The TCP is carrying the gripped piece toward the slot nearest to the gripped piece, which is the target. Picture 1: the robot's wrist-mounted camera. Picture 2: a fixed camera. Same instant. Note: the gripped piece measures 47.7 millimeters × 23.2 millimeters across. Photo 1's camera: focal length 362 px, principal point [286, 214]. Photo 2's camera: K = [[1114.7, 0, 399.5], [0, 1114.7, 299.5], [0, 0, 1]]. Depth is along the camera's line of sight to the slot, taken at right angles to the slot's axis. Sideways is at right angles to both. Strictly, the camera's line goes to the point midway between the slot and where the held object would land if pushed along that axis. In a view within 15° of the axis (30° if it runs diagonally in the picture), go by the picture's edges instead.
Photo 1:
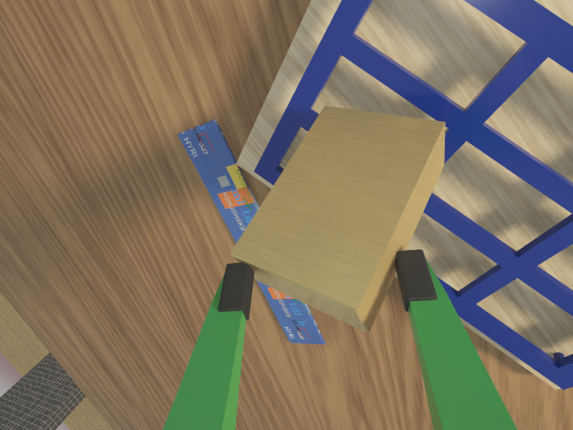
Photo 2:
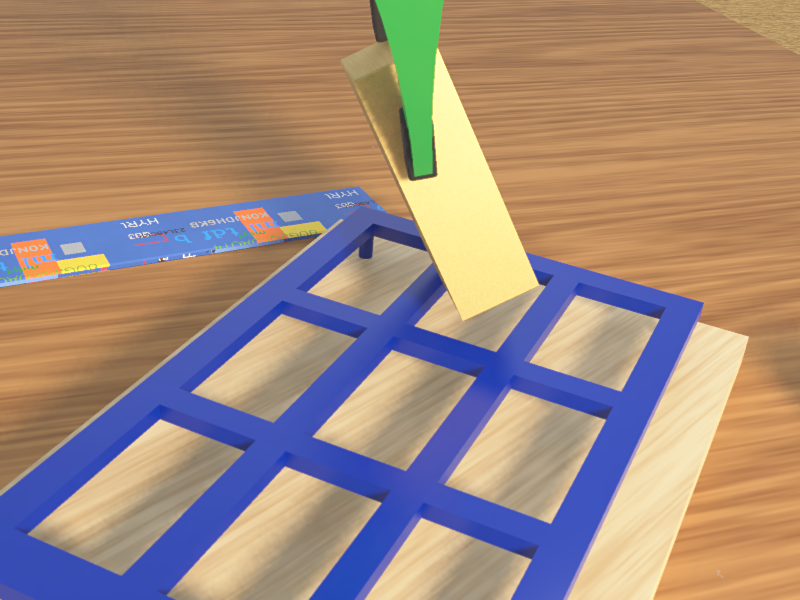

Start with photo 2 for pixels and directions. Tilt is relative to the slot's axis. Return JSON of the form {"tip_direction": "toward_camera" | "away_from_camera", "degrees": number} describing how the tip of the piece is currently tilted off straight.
{"tip_direction": "toward_camera", "degrees": 5}

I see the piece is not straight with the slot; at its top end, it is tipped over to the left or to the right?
It is tipped to the left.

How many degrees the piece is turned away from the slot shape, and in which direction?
34° counterclockwise

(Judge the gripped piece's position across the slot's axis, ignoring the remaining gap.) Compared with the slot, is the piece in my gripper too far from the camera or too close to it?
It's too close to the camera.

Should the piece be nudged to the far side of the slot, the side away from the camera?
Yes

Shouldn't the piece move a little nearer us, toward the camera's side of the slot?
No
